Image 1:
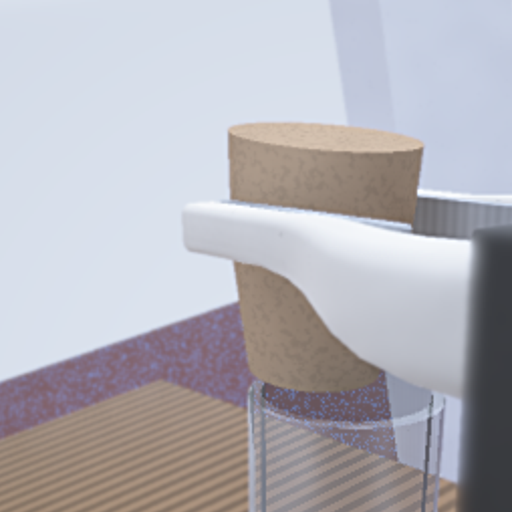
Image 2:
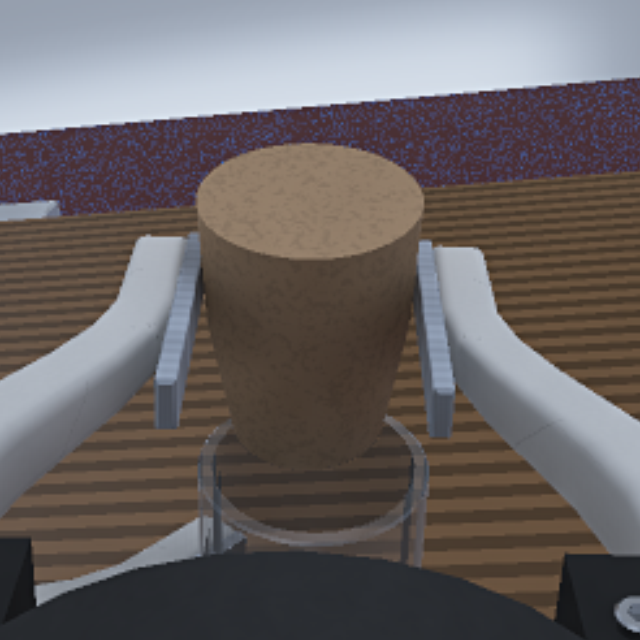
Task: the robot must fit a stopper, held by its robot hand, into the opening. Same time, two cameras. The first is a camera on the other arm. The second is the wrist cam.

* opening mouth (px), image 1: (347, 391)
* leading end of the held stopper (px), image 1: (314, 367)
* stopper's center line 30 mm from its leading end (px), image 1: (324, 181)
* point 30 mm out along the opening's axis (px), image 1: (354, 201)
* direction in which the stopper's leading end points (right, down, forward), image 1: [-0.08, 0.89, 0.45]
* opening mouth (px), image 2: (313, 462)
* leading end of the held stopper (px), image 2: (307, 417)
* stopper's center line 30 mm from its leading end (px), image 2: (309, 239)
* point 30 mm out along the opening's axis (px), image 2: (319, 276)
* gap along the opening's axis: 2.5 mm
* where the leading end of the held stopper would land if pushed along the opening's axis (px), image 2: (307, 431)
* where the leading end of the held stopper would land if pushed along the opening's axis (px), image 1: (313, 382)
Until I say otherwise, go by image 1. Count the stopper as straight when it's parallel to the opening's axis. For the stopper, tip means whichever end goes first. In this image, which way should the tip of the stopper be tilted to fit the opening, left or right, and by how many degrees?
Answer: Right, 2 degrees
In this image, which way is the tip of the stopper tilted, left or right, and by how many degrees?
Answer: Left, 2 degrees
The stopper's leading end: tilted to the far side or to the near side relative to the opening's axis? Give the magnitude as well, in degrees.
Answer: far side, 3°
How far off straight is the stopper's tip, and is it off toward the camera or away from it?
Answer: 3°, away from the camera
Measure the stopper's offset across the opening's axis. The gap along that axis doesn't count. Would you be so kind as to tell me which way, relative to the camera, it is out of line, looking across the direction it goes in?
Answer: Away from the camera
